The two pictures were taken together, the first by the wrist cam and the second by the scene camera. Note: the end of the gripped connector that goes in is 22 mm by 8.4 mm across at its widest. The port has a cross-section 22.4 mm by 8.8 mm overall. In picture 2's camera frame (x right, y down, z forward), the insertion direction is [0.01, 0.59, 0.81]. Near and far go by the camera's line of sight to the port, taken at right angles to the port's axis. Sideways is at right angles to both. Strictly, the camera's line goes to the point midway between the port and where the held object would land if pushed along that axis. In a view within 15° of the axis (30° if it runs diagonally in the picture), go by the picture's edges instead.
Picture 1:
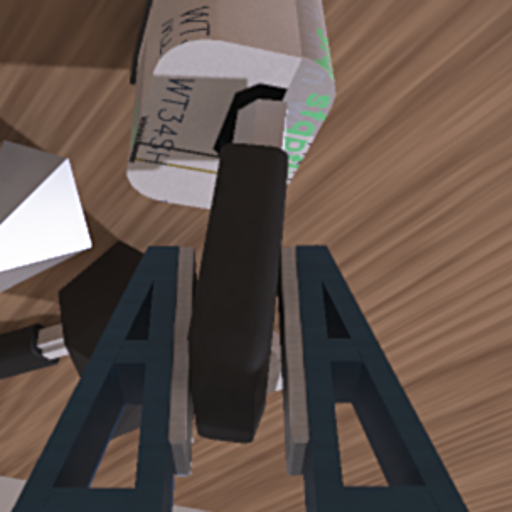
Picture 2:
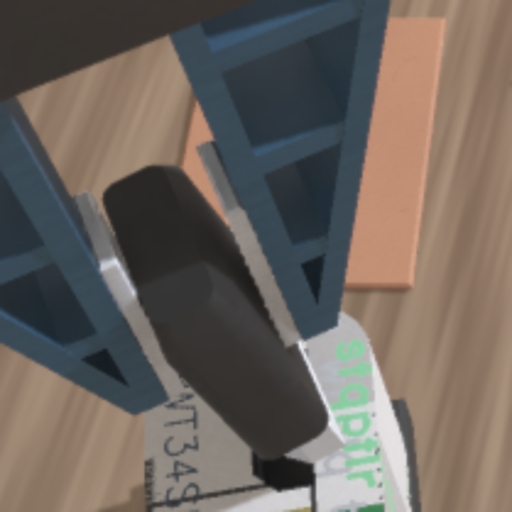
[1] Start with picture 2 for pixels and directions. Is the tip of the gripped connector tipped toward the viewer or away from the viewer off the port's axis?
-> Away

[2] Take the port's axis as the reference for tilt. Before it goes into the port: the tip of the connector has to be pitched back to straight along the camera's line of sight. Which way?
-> Toward the lens

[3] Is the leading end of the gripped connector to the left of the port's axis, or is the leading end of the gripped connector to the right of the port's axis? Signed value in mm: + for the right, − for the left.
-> 2.7

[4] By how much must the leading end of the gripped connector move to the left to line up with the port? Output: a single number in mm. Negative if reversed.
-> 2.7

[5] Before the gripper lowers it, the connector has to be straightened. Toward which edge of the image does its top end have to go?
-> Right

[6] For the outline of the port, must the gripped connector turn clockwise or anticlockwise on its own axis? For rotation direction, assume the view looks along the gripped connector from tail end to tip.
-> Clockwise
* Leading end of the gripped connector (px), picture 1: (261, 140)
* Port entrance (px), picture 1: (246, 126)
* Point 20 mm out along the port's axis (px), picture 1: (249, 212)
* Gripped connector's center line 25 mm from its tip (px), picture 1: (245, 258)
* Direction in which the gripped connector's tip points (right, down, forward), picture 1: [0.13, -0.78, 0.61]
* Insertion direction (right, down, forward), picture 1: [-0.02, -0.76, 0.65]
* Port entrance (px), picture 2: (280, 421)
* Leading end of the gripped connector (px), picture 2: (292, 398)
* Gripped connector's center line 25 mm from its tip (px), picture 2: (230, 327)
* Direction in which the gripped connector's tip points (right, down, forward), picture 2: [0.12, 0.50, 0.86]
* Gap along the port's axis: 4.0 mm
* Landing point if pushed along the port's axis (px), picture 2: (298, 411)
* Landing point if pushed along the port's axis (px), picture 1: (260, 124)

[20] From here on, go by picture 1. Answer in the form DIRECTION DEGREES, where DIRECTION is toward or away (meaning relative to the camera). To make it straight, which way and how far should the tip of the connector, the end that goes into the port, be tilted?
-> away 2

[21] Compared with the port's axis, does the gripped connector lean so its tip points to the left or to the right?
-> Right

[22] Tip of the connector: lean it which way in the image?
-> Left
